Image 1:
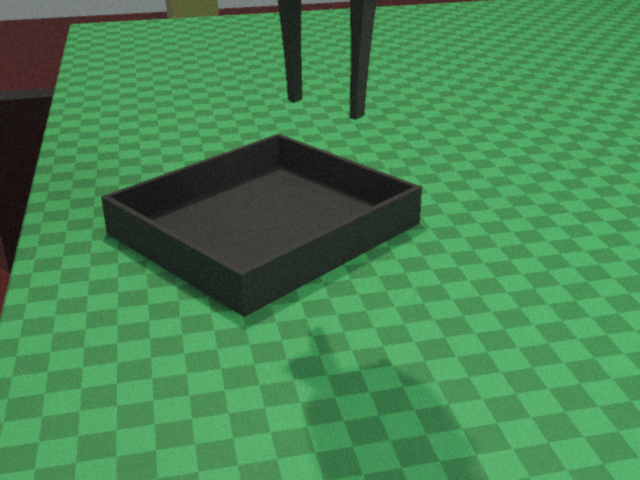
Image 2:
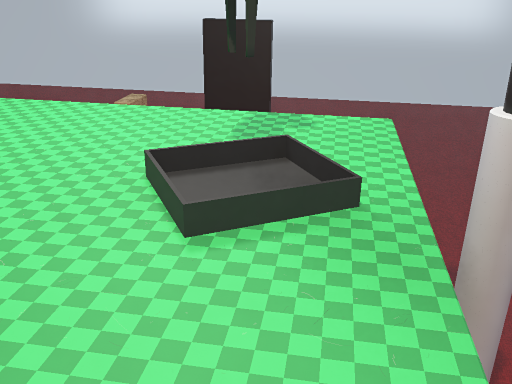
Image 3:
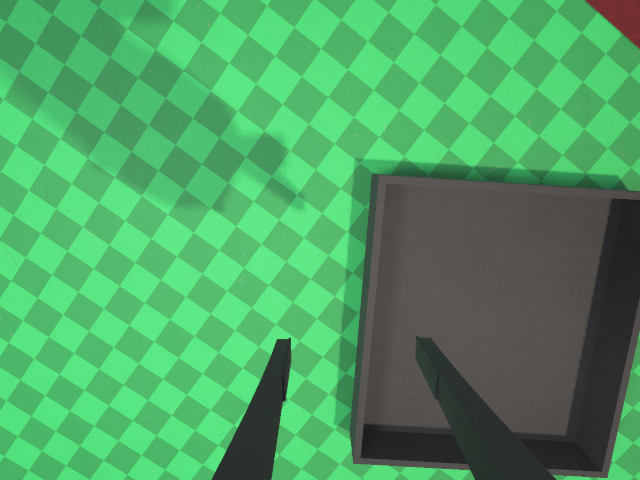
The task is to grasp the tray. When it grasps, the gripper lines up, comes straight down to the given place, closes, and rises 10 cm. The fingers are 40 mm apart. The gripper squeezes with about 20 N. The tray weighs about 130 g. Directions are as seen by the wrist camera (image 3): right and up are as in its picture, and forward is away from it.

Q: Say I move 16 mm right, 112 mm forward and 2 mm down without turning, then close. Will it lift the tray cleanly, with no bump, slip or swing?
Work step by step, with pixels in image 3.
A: Open fingertips: (331, 302) and (399, 301)
Their height above the table: 10 mm
Way in: clear.
The fingers overlap it by 19 mm from their tips.
Width at the pads: 4 mm
Once gripped, the pads press on it head-on.
Weight: about 130 g
Center of mass: (486, 322), 74 mm horizontally from the middle of where it's gripped
The pads can hold that.
Answer: Yes.

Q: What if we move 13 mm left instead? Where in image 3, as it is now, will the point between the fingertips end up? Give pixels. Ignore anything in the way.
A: (312, 347)

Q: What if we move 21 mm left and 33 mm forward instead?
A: (295, 326)

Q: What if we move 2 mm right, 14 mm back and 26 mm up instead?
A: (363, 268)

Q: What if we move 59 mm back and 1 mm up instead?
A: (379, 429)
